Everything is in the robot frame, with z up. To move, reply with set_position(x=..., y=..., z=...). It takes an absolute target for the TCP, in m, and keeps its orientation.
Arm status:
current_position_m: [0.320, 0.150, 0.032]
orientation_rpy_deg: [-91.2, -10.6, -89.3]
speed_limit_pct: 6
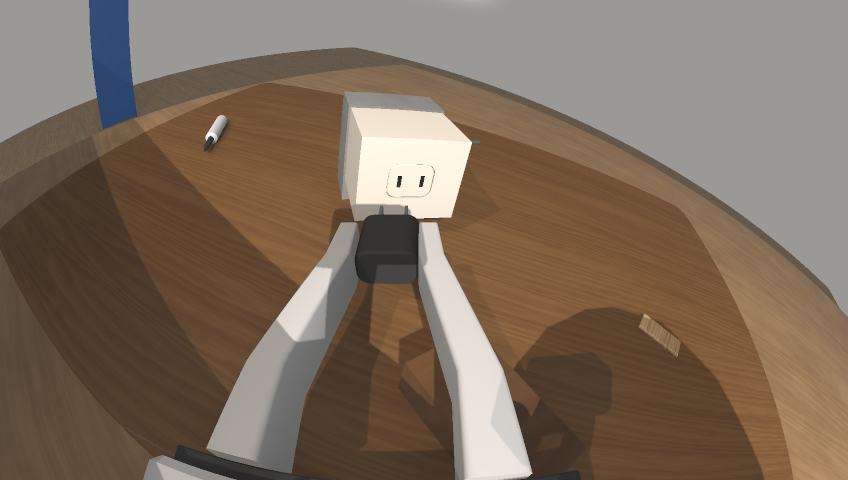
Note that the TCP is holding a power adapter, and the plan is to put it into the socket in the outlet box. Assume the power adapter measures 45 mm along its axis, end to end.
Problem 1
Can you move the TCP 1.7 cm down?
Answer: set_position(x=0.320, y=0.150, z=0.015)
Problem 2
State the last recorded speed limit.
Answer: 6%
